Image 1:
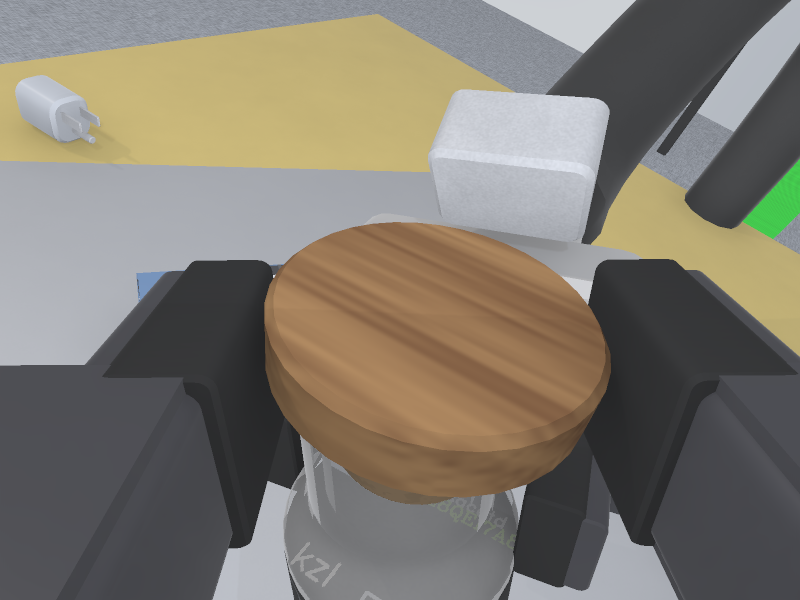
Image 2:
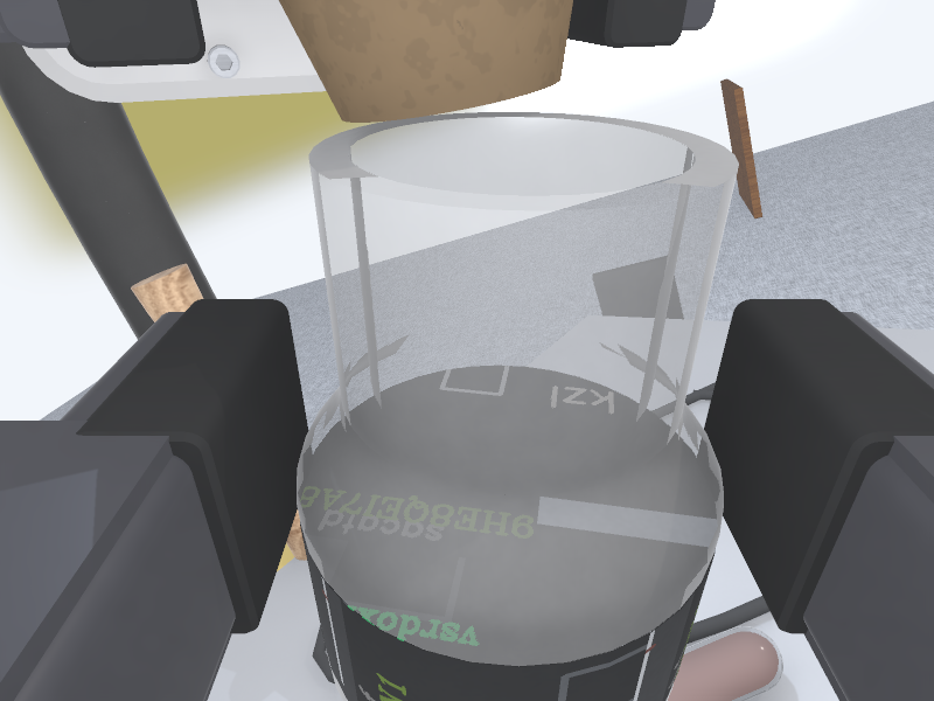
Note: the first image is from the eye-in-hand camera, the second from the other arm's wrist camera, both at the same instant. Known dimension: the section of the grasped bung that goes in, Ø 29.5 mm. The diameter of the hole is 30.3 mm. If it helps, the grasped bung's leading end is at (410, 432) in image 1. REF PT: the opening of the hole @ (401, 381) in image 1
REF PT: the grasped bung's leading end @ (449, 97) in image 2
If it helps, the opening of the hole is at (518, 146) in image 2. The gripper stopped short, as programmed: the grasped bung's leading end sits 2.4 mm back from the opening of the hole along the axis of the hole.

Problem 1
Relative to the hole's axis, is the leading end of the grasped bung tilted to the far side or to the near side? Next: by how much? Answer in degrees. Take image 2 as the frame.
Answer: near side, 1 deg
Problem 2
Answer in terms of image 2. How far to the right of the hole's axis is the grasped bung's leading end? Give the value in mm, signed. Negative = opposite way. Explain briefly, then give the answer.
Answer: Leading end at (449, 97), hole at (518, 146)
Gap along the axis ≈ 2.4 mm
Pushed straight in, it lands at (450, 121)
Its miss has a component of 68.3 px left
Scale that way ≈ 10.11 px/mm
Offset = 68.3 / 10.11 = 6.8 mm
=> -6.8
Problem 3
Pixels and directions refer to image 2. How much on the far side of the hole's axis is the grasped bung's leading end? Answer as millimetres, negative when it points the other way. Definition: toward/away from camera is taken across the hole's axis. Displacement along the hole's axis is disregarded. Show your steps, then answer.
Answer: Image 2: leading end at (449, 97), hole at (518, 146)
Image 1: leading end at (410, 432), hole at (401, 381)
Let g be the gap along the axis, d the offset away from image 2's camera, and s the offset to the right in image 2
s ≈ -6.8 mm
In image 2 it looks 4.9 mm out along the axis: 0.98 g + 0.21 d + 0.01 s = 4.9
In image 1 it looks -7.4 mm out along the axis: 0.75 g - 0.6 d + 0.26 s = -7.4
Solving: g = 2.4 mm, d = 12.4 mm
=> 12.4
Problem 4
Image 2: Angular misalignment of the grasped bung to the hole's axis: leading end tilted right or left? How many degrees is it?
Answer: right, 9 deg
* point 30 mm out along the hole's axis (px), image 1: (402, 222)
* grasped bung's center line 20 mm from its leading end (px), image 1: (434, 331)
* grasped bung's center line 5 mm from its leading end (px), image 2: (441, 44)
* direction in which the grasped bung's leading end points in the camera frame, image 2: [0.16, 0.86, 0.48]
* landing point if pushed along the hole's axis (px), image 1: (410, 443)
